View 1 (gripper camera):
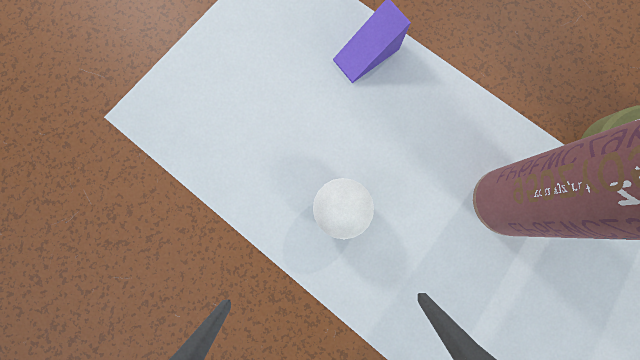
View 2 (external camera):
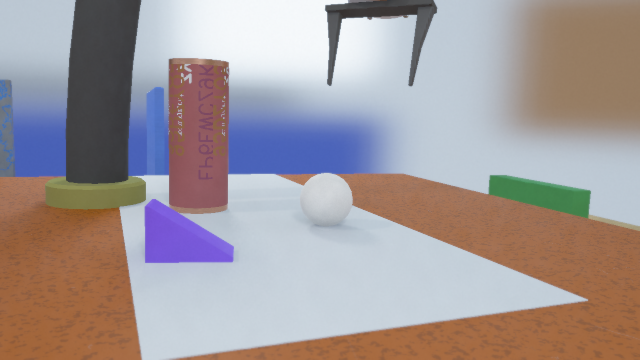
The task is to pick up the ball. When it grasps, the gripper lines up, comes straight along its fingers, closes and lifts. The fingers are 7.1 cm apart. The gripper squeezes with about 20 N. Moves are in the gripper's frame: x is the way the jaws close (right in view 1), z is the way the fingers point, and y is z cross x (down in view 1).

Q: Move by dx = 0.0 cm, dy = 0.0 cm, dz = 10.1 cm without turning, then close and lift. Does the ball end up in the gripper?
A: No

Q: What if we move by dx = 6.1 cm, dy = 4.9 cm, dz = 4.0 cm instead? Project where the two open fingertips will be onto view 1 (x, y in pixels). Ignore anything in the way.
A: (374, 350) and (509, 346)

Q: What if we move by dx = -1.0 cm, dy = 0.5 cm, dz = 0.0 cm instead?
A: (206, 317) and (392, 311)

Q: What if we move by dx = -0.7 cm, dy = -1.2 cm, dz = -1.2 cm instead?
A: (197, 288) and (408, 280)

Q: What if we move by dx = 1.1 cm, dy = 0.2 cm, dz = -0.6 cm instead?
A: (256, 316) and (453, 309)
